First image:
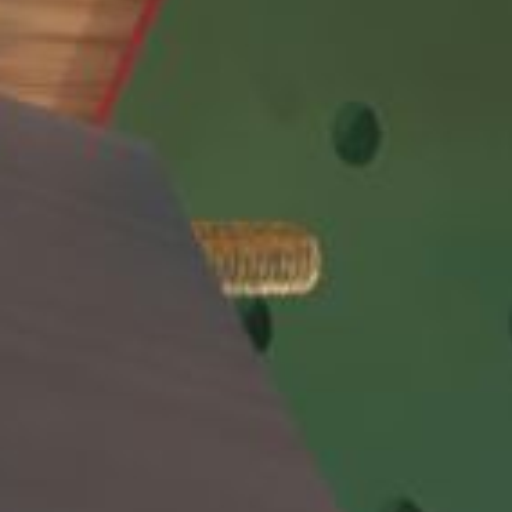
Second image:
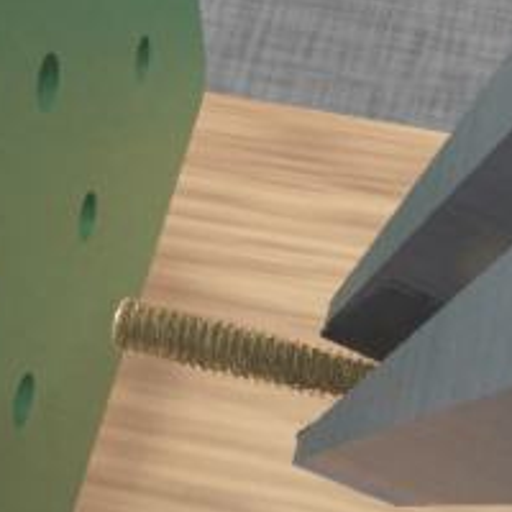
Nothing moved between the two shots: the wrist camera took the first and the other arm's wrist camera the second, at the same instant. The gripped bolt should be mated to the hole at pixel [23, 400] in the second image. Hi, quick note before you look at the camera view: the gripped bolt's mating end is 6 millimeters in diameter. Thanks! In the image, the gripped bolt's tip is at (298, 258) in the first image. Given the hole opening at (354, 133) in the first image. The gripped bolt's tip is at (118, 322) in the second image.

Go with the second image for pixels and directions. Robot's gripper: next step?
Swing the gripped bolt's back end 3 degrees toward the top of the picture, pivoting on its leading end. Move the gripped bolt 10.2 mm toward the bottom of the picture and 4.4 mm further from the camera. Then guide it straight in.
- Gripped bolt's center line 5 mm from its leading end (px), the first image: (257, 258)
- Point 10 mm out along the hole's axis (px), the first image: (281, 133)
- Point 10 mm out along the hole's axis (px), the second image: (111, 417)
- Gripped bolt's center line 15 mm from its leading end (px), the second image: (254, 355)
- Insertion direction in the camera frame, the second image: [-0.98, -0.18, 0.07]
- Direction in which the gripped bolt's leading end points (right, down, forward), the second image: [-0.97, -0.23, 0.06]
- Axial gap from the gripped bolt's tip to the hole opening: 9.9 mm
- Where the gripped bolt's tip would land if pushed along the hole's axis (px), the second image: (29, 306)
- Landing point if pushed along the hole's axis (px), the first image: (373, 252)
